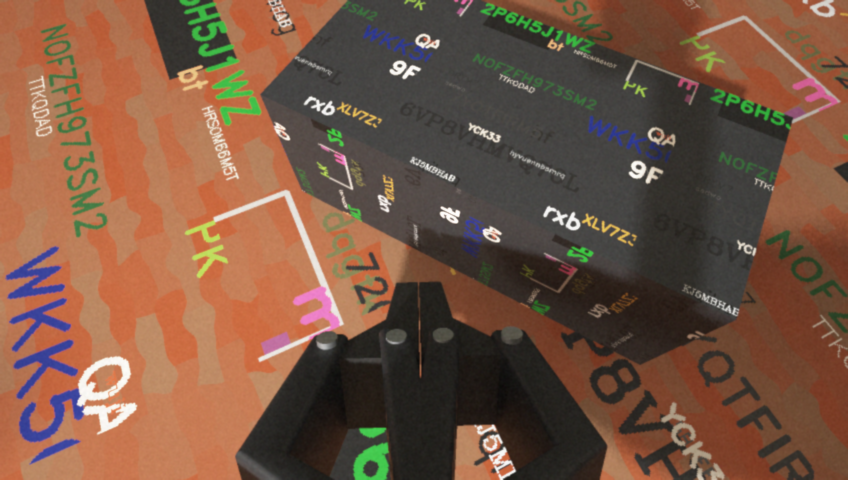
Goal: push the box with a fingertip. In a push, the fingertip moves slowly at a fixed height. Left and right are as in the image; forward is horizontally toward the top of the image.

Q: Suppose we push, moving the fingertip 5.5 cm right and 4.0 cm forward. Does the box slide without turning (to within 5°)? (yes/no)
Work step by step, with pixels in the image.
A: The push goes from (419, 313) to (591, 191).
In the image, it goes mostly right.
The center of mass is at (508, 159). Projected to the push's height, it's at (515, 132).
The push's line passes below the center of mass.
Pushing right, below the center of mass, turns it counterclockwise.
Answer: no
